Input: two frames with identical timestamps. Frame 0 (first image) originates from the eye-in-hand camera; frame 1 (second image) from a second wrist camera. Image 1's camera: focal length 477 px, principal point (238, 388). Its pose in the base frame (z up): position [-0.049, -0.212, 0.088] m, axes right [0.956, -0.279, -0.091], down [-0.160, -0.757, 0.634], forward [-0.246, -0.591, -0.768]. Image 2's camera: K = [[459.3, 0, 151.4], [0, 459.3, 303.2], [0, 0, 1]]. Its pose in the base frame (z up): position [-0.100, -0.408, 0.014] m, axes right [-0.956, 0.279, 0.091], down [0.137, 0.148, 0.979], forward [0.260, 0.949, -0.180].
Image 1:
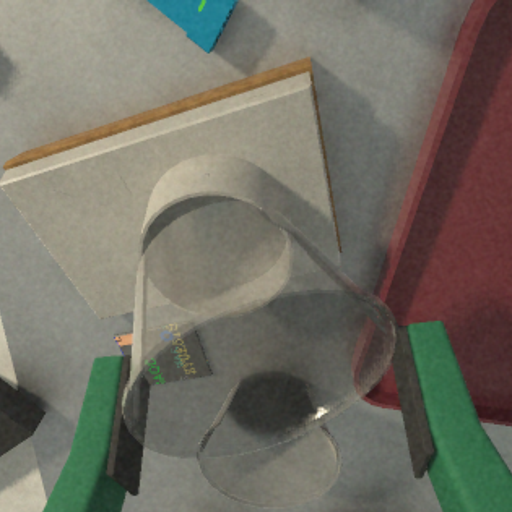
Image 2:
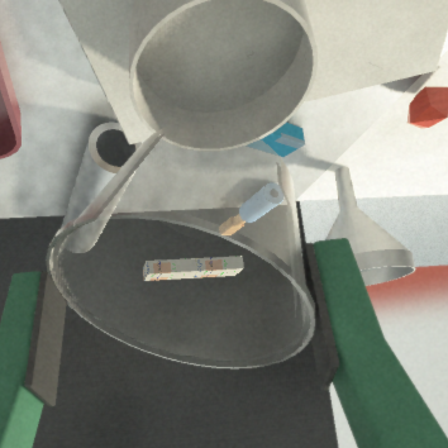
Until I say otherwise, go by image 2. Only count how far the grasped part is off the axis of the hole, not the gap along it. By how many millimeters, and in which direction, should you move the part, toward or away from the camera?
15 mm toward the camera
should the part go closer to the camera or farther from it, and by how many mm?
closer to the camera, 15 mm
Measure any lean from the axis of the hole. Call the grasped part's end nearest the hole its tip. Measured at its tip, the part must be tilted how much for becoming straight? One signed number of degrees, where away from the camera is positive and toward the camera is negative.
-9°
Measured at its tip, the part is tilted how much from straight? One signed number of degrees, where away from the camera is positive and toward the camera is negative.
+9°
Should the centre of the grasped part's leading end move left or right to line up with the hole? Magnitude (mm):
Right, 7 mm
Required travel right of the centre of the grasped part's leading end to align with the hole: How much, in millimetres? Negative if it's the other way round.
7
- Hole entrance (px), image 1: (216, 262)
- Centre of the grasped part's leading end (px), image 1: (221, 274)
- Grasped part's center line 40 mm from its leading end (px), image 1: (261, 379)
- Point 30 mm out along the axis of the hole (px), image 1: (211, 321)
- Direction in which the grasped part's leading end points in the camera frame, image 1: [-0.28, -0.82, 0.50]
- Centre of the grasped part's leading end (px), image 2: (209, 190)
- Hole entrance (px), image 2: (221, 86)
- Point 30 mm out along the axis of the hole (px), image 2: (230, 163)
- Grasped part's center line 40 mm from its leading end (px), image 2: (177, 296)
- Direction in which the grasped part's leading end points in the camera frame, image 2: [0.28, -0.84, 0.47]
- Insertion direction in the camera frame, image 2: [-0.02, -0.91, 0.41]
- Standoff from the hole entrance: 26 mm
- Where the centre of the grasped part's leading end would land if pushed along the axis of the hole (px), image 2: (204, 127)
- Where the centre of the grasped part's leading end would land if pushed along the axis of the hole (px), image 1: (224, 223)
